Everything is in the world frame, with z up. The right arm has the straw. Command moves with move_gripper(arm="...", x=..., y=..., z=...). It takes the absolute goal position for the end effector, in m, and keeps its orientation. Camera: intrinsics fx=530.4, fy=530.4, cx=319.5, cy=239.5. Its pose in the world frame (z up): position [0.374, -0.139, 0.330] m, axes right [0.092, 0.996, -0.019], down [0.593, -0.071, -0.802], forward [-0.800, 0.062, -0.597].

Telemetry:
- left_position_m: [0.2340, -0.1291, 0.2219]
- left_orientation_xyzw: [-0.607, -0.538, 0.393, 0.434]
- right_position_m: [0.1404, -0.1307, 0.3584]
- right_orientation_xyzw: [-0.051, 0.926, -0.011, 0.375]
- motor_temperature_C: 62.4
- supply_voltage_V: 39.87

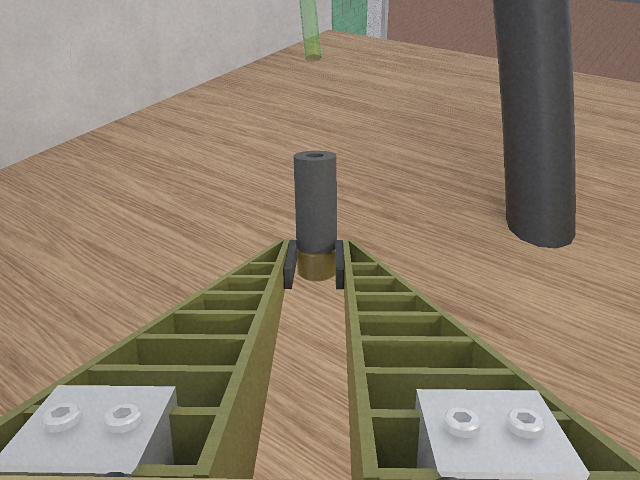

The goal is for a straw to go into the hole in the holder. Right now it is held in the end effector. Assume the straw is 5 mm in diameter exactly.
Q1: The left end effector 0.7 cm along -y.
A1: move_gripper(arm="left", x=0.2340, y=-0.1361, z=0.2219)
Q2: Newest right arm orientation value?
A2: [-0.051, 0.926, -0.011, 0.375]
